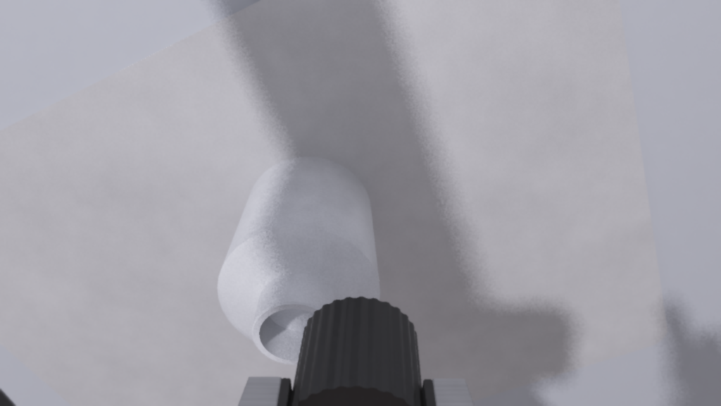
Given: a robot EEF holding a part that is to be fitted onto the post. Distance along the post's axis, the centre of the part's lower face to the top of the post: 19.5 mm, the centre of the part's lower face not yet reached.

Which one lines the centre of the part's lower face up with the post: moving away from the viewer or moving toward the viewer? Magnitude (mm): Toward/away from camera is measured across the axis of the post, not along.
18.4 mm away
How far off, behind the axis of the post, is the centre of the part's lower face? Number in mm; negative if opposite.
-18.4
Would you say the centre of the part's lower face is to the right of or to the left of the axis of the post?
Right
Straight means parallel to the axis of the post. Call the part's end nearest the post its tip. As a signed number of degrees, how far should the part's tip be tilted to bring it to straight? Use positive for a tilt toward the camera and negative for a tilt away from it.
-2°
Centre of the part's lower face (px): (360,339)
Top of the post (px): (294,335)
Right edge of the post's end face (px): (335,336)
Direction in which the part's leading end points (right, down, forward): [0.03, -0.50, 0.86]
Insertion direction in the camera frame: [-0.03, -0.48, 0.88]
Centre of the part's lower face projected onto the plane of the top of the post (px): (358,297)
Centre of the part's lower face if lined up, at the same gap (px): (289,380)
